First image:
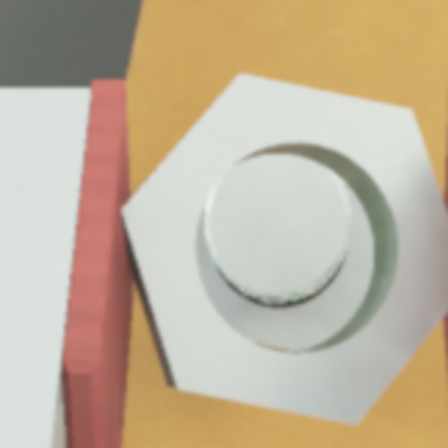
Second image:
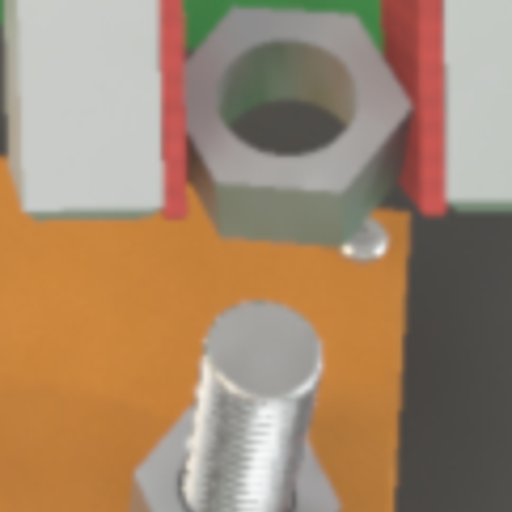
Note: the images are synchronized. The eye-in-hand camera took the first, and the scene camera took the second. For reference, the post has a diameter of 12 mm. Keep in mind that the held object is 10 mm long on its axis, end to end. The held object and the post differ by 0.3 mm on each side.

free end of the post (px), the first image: (277, 219)
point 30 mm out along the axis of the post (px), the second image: (294, 192)
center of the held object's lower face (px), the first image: (278, 252)
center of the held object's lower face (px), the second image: (288, 156)
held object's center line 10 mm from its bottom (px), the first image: (297, 246)
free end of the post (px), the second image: (264, 349)
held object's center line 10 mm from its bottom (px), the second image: (286, 98)
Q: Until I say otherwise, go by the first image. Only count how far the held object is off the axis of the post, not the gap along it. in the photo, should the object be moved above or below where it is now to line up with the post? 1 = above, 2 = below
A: 1
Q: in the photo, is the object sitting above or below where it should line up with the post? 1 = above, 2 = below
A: 2
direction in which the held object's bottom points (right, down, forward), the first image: [-0.12, 0.29, 0.95]
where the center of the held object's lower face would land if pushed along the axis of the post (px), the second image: (258, 318)
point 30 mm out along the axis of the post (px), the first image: (276, 198)
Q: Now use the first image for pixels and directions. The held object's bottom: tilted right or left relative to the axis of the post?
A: left
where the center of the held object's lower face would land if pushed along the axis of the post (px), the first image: (280, 266)
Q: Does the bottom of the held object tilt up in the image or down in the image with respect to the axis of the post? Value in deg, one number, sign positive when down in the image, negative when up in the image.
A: 0.2
